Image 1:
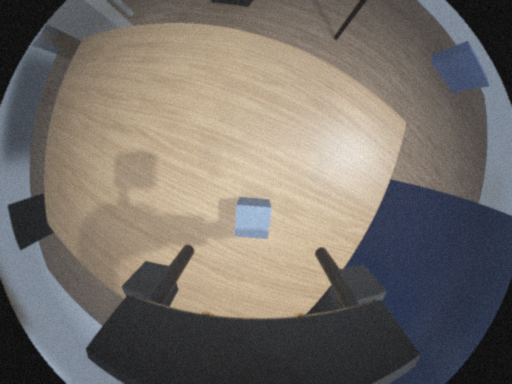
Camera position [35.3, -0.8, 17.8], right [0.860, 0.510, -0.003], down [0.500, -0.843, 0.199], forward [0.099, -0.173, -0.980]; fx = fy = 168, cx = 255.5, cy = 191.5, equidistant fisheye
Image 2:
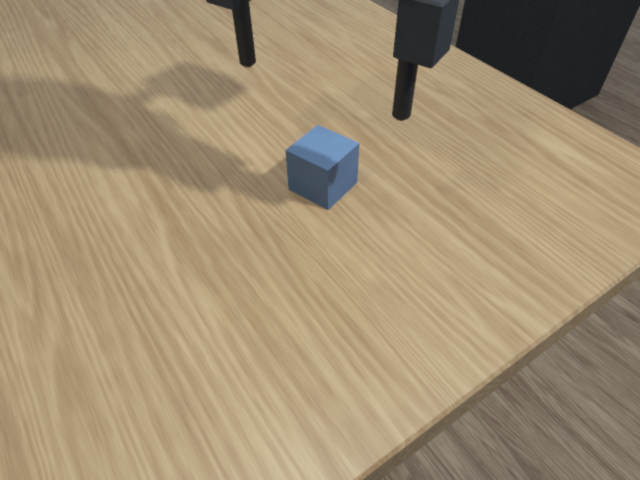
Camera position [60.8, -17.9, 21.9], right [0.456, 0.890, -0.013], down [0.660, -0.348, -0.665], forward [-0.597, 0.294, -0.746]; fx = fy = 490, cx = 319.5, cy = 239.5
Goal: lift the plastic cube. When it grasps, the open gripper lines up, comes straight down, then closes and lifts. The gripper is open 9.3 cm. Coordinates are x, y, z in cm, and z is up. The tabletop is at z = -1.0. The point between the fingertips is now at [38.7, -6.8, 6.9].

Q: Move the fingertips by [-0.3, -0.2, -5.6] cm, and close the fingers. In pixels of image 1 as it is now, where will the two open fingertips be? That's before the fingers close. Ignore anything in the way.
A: [208, 223] and [295, 224]

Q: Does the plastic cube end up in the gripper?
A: Yes
